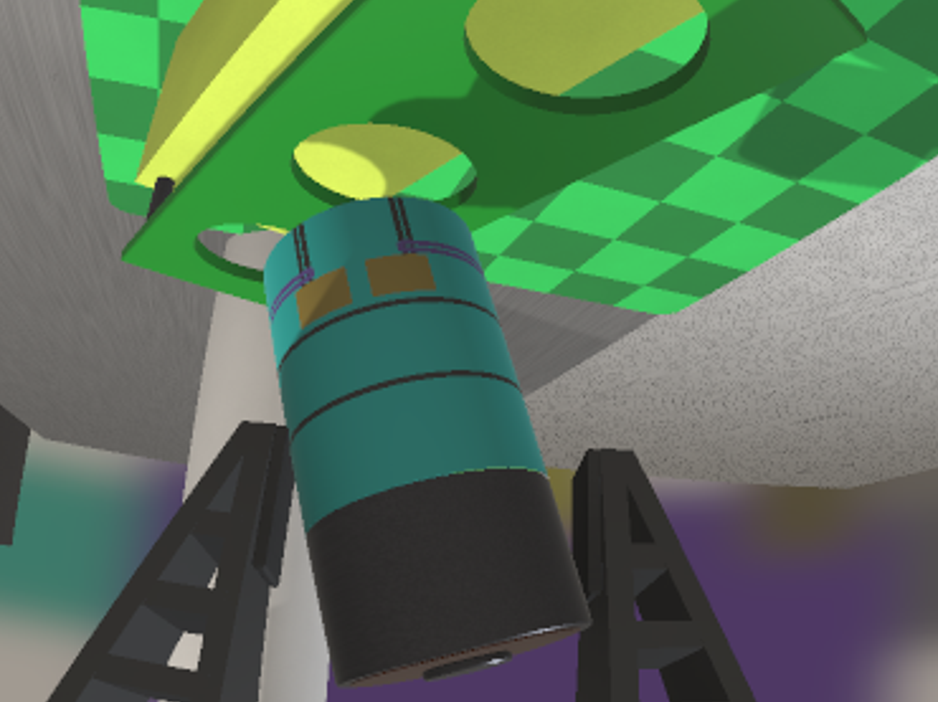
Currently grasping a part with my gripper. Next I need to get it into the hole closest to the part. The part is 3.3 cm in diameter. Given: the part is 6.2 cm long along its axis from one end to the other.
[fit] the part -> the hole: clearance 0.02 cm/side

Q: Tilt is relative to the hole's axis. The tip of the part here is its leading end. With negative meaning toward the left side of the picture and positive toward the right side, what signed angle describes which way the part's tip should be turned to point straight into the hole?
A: +16°
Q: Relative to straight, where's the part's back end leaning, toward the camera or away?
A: It's leaning toward the camera.
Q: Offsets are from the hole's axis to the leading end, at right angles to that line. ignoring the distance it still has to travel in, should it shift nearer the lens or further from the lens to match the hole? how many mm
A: further from the lens, 9.5 mm
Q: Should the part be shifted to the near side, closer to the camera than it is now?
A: No
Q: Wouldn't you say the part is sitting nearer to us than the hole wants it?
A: Yes
